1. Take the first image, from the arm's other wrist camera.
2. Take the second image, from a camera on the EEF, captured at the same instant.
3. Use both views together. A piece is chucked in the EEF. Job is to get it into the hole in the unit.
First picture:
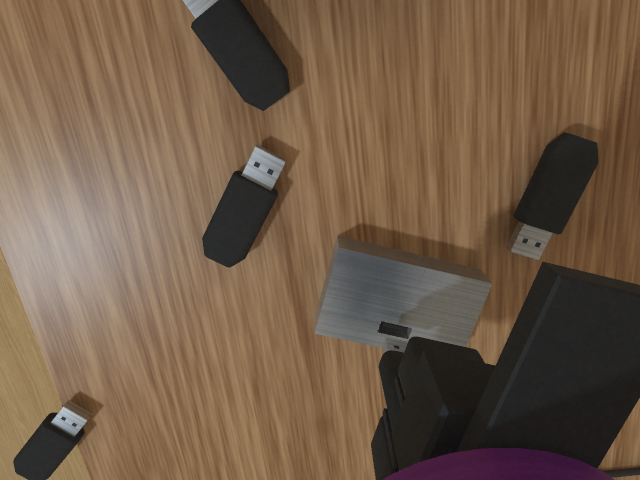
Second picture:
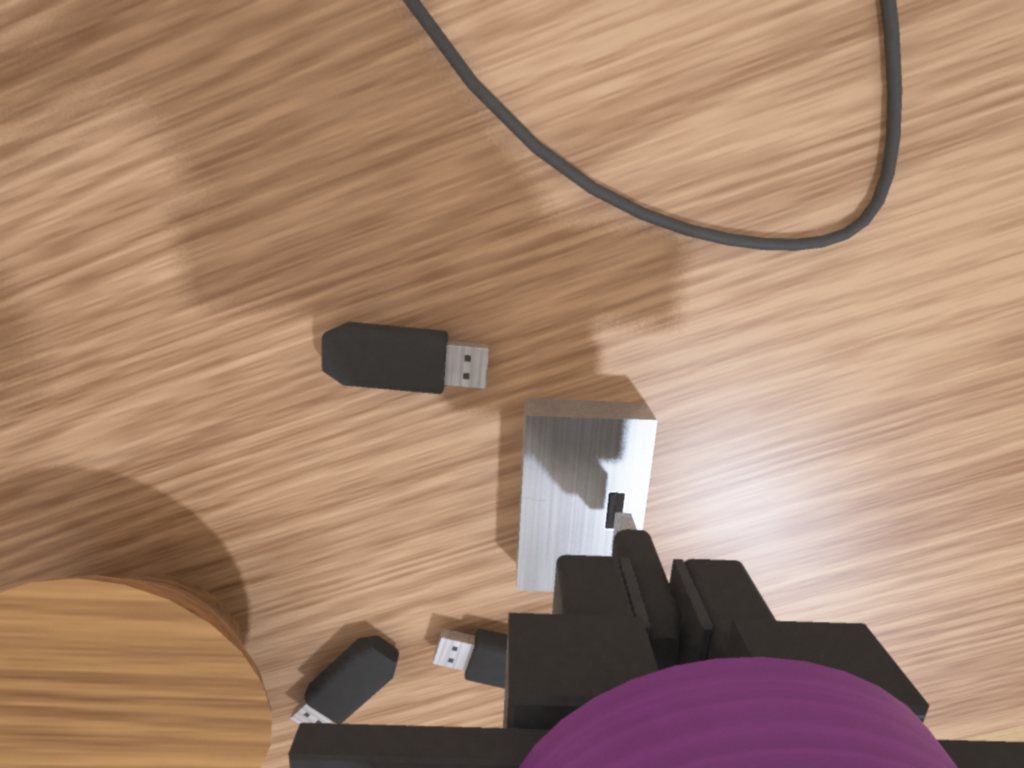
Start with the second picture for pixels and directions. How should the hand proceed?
It's lined up and straight, so slide it straight in.
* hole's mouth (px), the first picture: (394, 330)
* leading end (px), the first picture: (399, 344)
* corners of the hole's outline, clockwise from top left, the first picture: (381, 321), (412, 328), (408, 339), (377, 332)
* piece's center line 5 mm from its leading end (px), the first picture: (401, 352)
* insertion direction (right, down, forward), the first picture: [0.00, -0.34, 0.94]
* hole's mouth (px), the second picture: (614, 510)
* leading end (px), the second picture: (621, 530)
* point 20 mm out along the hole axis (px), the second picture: (627, 551)
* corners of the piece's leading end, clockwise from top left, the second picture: (615, 511), (631, 512), (626, 549), (610, 548)
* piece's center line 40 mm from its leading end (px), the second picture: (654, 637)
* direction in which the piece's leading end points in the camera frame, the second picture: [0.00, -0.34, 0.94]
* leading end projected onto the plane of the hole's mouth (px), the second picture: (614, 510)
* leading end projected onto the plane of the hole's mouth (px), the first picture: (394, 330)
